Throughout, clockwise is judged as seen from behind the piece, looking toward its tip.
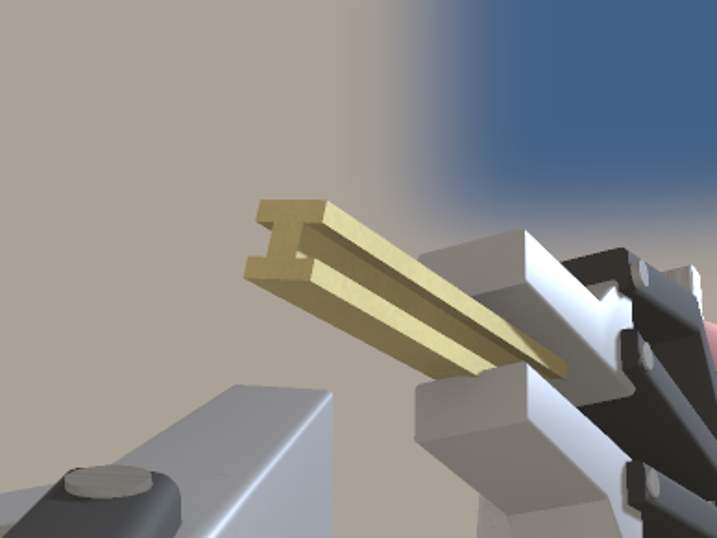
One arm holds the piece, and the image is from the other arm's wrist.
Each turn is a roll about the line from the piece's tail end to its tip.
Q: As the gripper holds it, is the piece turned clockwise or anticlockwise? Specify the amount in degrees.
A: anticlockwise, 15 degrees
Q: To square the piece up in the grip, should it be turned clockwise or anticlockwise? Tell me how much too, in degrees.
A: clockwise, 15 degrees
